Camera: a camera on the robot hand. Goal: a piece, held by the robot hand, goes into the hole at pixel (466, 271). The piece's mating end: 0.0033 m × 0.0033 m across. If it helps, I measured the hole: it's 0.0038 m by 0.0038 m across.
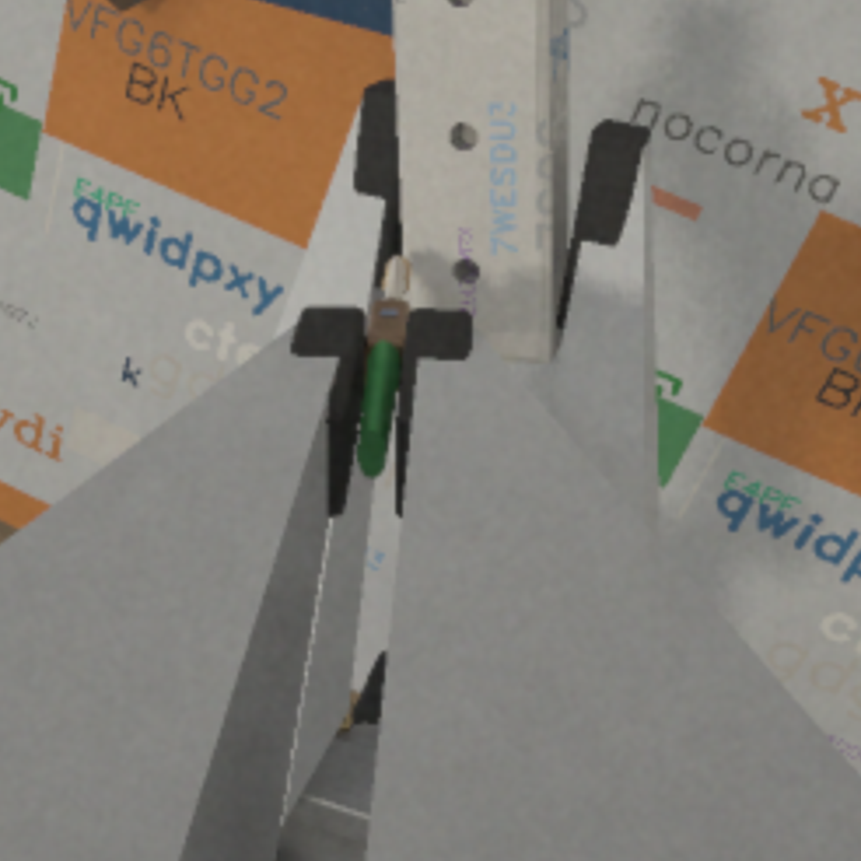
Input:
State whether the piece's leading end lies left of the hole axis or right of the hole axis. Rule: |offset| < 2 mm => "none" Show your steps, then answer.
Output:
Tip at (398, 267), hole at (466, 271)
Gap along the axis ≈ 6.4 mm
Pushed straight in, it lands at (411, 253)
Its miss has a component of 55.3 px left
Scale that way ≈ 6.84 px/mm
Offset = 55.3 / 6.84 = 8.1 mm
=> Left

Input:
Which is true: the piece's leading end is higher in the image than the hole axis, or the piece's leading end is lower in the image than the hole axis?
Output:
Higher

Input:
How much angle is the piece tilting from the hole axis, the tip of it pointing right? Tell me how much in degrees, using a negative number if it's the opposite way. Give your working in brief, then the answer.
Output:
Tip at (398, 267)
50 mm back along its center line: (377, 419)
If it were straight, that would be at (259, 413)
The difference has a component of 113.1 px right
At about 9.21 px/mm, that's 113.1 / 9.21 = 12.3 mm
Its rear end leans asin(12.3 / 50) = 14° that way, so its tip points left
=> -14
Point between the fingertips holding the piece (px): (386, 351)
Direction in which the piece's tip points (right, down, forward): [0.04, -0.33, 0.94]
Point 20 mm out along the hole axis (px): (428, 319)
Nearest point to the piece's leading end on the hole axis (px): (455, 285)
